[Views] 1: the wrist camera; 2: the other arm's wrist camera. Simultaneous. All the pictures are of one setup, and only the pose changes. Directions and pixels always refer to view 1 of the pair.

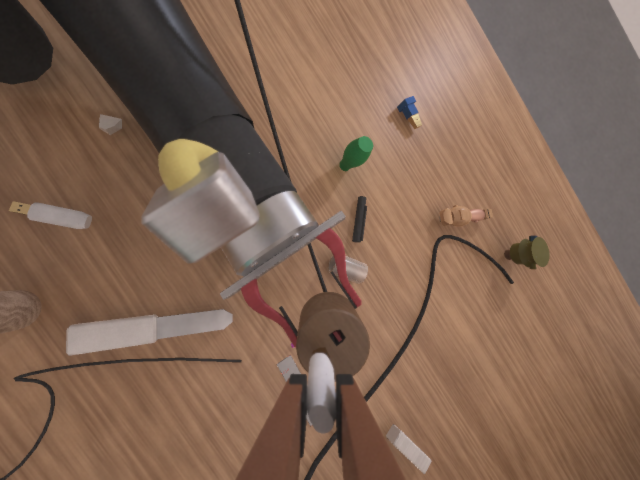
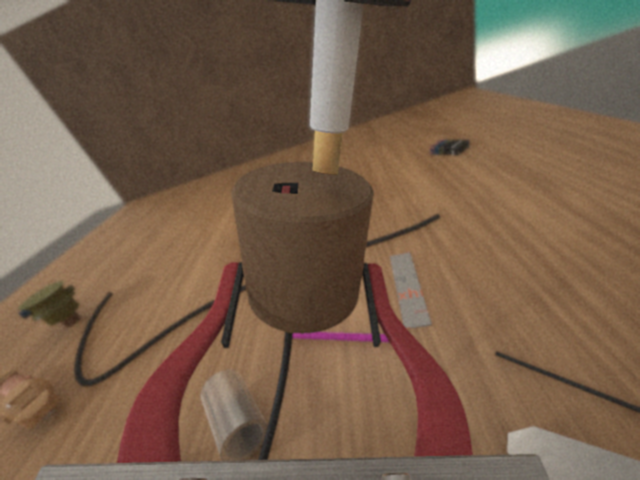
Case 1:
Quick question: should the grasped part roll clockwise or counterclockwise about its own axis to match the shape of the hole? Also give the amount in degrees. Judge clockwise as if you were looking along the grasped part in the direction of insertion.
counterclockwise, 8°
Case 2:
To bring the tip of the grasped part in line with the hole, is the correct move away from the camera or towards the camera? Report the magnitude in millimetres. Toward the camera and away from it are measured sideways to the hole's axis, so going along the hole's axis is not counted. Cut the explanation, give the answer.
towards, 5.6 mm

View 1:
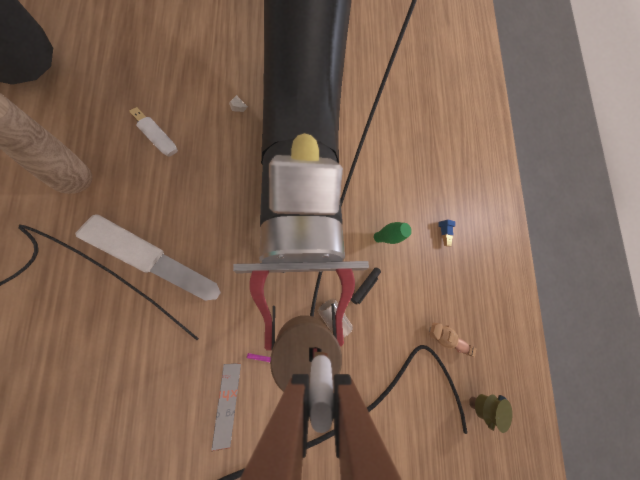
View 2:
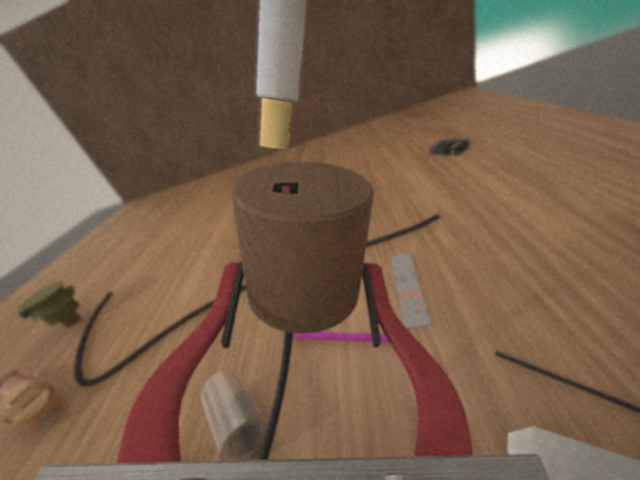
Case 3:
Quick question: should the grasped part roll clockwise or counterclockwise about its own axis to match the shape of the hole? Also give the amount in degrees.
clockwise, 1°
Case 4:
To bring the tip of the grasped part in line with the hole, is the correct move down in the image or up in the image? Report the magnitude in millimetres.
down, 0.6 mm

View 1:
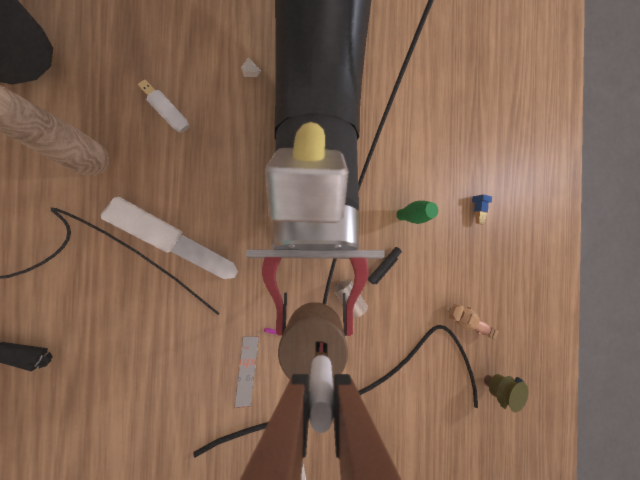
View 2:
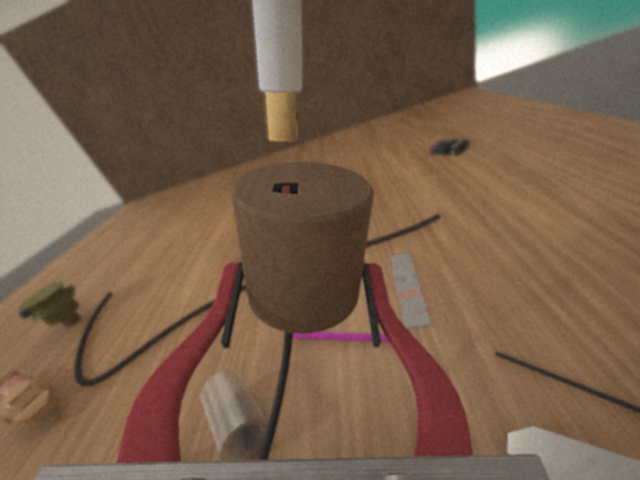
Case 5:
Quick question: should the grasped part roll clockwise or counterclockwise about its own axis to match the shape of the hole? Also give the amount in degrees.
0°
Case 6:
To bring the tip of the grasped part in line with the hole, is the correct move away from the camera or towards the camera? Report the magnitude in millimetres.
0.0 mm
